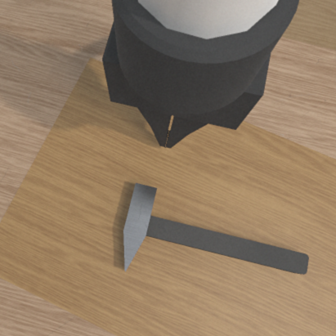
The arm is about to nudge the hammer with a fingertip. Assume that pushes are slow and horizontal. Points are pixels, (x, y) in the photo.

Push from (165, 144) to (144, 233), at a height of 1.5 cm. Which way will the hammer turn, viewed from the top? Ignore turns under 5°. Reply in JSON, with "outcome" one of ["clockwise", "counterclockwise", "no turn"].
{"outcome": "no turn"}
